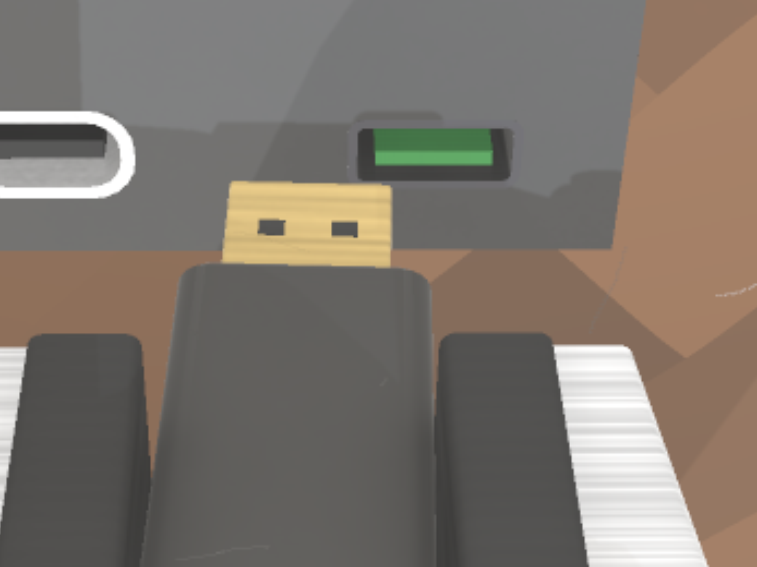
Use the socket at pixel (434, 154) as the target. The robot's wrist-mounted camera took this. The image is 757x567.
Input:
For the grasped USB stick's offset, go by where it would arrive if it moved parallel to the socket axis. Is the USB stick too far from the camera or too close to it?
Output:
Too close to the camera, by 5.1 mm.
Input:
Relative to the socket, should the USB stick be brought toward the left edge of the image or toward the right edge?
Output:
It should be brought toward the right edge.
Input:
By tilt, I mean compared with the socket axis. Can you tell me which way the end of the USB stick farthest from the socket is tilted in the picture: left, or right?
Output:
Left
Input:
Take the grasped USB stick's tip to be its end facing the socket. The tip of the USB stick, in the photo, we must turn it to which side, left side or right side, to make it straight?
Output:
left
